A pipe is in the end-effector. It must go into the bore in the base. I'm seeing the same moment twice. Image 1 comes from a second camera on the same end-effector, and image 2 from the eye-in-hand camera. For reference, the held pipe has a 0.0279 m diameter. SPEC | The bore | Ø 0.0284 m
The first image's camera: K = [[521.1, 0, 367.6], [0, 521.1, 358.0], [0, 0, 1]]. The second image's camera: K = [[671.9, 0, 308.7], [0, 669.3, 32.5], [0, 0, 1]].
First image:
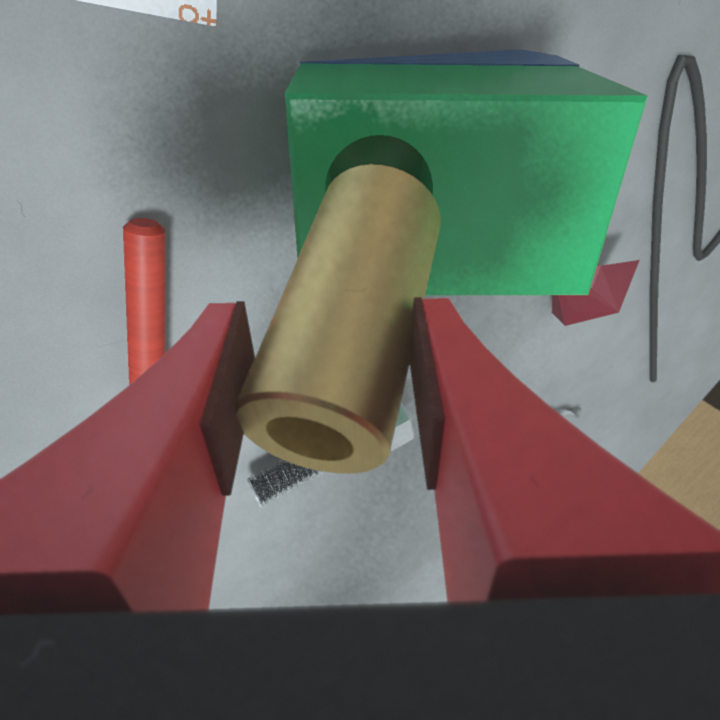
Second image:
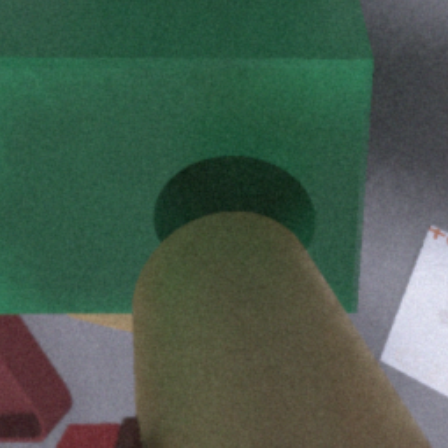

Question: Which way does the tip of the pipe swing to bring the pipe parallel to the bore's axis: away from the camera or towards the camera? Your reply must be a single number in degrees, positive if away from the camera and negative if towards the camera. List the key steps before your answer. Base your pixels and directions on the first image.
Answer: Tip at (381, 217)
50 mm back along its center line: (323, 396)
If it were straight, that would be at (396, 337)
The difference has a component of 64.5 px away from the camera
At about 4.69 px/mm, that's 64.5 / 4.69 = 13.8 mm
Its back end leans asin(13.8 / 50) = 16° that way, so its tip points towards the camera
Final answer: 16
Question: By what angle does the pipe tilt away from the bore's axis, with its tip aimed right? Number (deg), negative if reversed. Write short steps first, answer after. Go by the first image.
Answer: Tip at (381, 217)
50 mm back along its center line: (323, 396)
If it were straight, that would be at (396, 337)
The difference has a component of 84.9 px left
At about 5.88 px/mm, that's 84.9 / 5.88 = 14.4 mm
Its back end leans asin(14.4 / 50) = 17° that way, so its tip points right
Final answer: 17
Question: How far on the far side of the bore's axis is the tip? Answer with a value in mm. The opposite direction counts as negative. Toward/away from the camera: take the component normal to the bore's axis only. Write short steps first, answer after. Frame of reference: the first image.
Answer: The first image: tip at (381, 217), bore at (378, 192)
The second image: tip at (227, 300), bore at (234, 222)
Let g be the gap along the axis, d the offset away from the first image's camera, and s the offset to the right in the first image
s ≈ -0.2 mm
In the first image it looks 5.6 mm out along the axis: 0.33 g + 0.94 d = 5.6
In the second image it looks 11.4 mm out along the axis: 0.65 g - 0.73 d + 0.2 s = 11.4
Solving: g = 17.4 mm, d = -0.2 mm
Final answer: -0.2
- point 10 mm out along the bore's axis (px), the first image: (380, 206)
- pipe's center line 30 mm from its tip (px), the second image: (268, 432)
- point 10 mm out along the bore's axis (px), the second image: (230, 264)
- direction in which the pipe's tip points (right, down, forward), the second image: [-0.27, -0.10, 0.96]
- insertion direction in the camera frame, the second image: [-0.02, -0.42, 0.91]
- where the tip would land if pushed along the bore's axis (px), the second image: (236, 222)
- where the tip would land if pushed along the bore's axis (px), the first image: (378, 191)
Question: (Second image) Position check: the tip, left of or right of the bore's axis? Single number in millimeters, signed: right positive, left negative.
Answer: 0.2
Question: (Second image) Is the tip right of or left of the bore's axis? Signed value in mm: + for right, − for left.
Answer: 0.2
